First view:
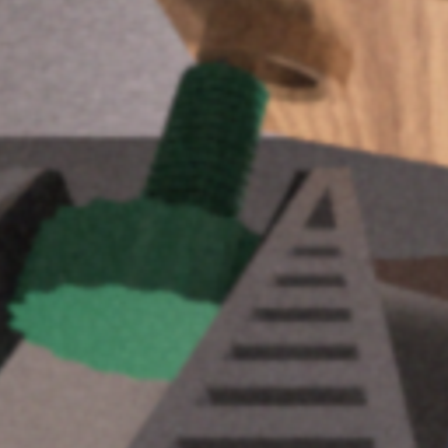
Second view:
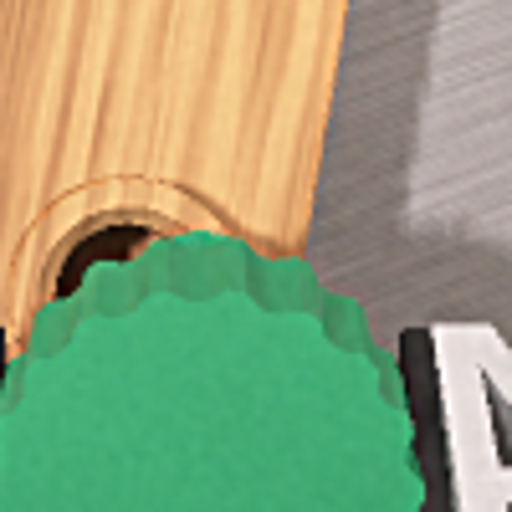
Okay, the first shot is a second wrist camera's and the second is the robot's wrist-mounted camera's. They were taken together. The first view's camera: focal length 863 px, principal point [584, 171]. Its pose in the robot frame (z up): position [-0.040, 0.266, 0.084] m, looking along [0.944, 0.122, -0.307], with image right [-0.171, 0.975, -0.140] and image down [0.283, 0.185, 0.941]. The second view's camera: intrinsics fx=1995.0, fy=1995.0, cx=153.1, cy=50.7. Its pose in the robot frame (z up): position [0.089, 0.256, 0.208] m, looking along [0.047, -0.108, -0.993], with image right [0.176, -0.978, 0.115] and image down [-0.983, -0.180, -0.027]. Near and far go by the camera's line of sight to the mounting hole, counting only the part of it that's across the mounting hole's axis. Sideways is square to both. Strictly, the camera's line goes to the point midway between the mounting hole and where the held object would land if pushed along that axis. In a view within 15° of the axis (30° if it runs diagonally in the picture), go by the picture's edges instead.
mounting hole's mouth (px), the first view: [271, 80]
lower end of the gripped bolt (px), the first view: [225, 87]
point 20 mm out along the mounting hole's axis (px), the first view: [232, 220]
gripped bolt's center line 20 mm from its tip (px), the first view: [189, 213]
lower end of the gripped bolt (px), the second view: [203, 295]
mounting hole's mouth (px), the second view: [128, 297]
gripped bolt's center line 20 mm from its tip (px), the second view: [202, 392]
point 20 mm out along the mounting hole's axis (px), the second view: [156, 323]
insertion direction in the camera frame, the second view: [-0.12, 0.03, 0.99]
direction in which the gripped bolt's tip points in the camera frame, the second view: [0.03, -0.24, 0.97]
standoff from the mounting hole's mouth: 1.8 mm
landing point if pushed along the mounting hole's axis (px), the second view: [200, 293]
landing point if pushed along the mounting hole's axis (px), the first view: [229, 76]
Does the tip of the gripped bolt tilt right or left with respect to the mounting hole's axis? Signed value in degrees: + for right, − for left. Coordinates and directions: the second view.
+8
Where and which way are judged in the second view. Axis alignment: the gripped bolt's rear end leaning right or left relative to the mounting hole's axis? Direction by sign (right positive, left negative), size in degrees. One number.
-8
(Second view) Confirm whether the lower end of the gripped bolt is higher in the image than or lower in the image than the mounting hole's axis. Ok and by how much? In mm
higher, 0.3 mm
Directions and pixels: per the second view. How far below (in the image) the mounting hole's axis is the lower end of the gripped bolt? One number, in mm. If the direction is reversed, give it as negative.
-0.3
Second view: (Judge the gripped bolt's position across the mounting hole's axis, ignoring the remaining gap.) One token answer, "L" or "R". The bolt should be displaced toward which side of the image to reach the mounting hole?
L
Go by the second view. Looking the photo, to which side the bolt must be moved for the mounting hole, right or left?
Left
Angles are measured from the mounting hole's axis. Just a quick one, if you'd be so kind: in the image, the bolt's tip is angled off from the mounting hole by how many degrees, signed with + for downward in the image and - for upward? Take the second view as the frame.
-15°
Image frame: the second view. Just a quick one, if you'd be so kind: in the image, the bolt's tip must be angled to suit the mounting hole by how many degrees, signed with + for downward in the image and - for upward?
+15°
